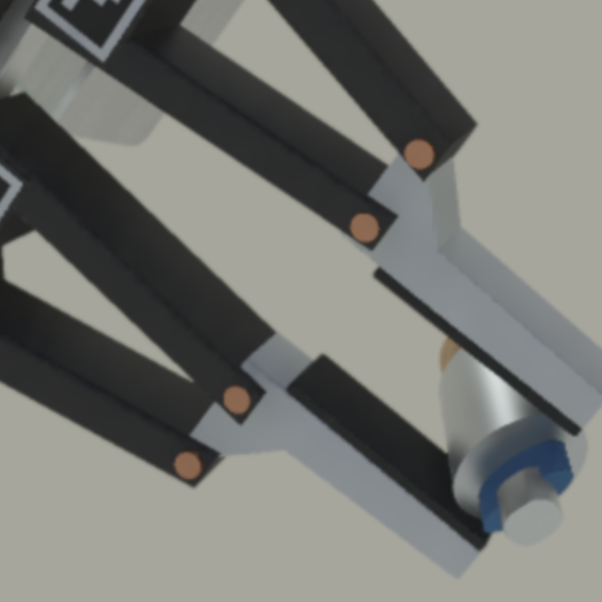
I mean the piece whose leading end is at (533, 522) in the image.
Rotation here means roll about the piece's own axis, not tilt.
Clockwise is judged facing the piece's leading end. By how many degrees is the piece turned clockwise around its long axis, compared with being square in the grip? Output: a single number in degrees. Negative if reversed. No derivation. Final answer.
18
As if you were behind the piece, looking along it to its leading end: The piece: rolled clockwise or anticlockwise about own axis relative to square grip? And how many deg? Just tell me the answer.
Anticlockwise, 18°
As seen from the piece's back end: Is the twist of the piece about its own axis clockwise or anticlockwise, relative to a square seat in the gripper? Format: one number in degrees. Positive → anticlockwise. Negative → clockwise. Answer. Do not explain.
18
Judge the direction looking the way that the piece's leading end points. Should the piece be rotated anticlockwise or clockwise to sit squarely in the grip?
Clockwise
